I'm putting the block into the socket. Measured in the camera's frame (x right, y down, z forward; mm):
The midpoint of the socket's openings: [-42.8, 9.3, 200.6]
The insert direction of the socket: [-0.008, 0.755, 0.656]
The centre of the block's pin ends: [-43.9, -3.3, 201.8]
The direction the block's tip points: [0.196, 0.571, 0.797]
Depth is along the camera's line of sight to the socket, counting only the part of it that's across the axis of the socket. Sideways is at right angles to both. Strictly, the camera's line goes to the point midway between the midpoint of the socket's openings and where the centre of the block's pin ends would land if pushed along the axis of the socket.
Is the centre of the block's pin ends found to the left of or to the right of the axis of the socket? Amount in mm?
1.4 mm right
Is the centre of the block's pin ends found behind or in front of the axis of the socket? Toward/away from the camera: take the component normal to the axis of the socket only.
behind
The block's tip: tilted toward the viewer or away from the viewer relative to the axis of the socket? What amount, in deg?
10° away
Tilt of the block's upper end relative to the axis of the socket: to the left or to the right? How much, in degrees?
15° left
